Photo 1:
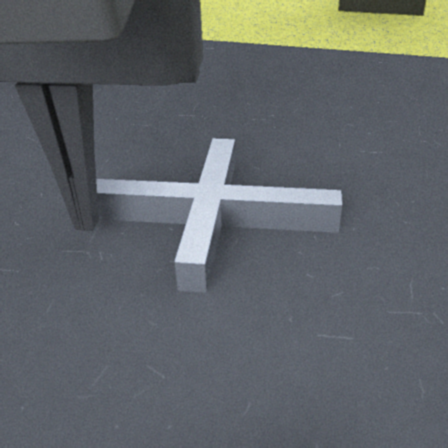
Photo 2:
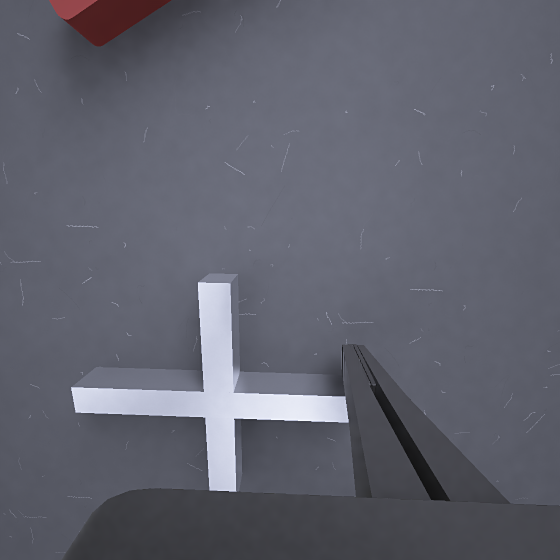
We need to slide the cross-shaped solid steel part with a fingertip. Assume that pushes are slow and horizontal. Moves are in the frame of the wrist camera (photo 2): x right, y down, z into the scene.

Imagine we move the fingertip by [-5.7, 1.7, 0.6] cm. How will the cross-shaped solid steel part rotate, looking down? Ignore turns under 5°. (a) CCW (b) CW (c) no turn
c

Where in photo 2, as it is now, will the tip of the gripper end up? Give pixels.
[238, 383]

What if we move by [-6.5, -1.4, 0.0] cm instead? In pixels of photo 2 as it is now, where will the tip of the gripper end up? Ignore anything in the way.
[220, 323]
